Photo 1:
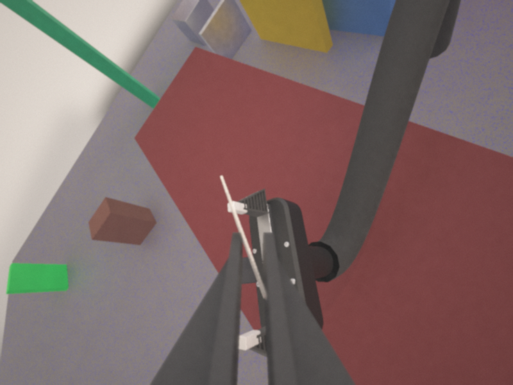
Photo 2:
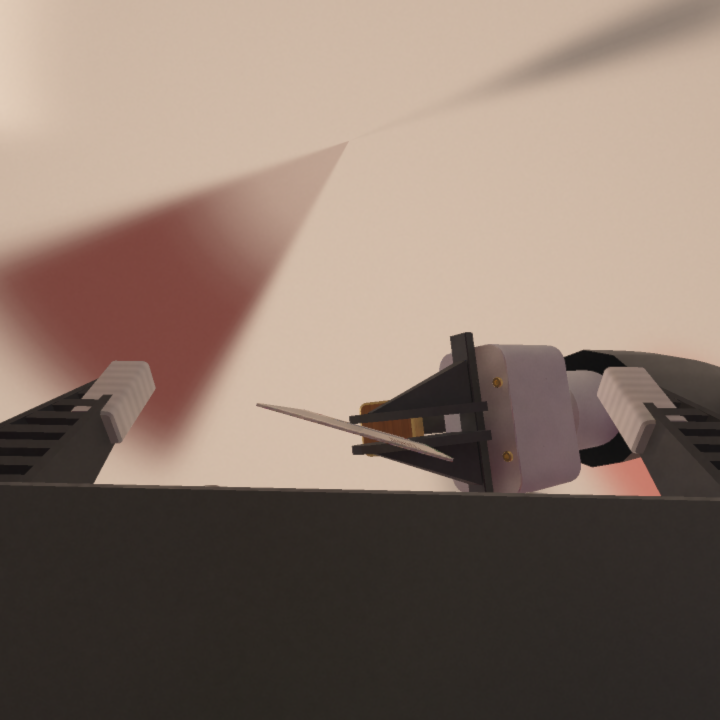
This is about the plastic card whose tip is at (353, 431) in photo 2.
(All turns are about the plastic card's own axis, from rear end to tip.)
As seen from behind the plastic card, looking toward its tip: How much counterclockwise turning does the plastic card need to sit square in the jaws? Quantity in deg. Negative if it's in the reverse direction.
-21
